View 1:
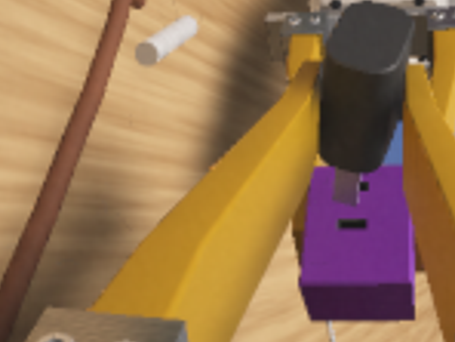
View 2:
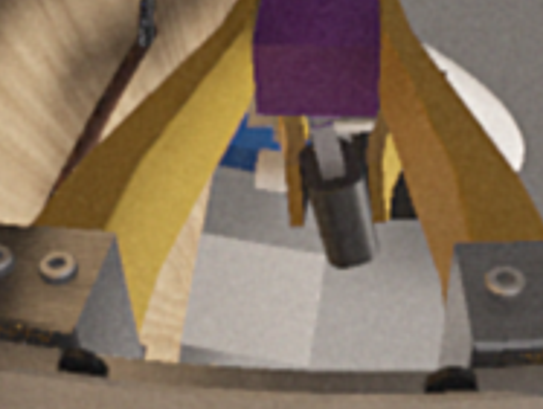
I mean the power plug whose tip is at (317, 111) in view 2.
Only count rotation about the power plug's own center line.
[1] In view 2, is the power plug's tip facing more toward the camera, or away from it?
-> Toward

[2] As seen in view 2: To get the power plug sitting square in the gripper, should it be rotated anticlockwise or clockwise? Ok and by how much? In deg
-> 14 degrees clockwise

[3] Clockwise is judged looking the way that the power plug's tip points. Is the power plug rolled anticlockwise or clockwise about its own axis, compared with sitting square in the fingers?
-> Clockwise

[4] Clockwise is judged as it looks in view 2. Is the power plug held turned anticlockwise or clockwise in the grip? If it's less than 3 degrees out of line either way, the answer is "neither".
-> Anticlockwise
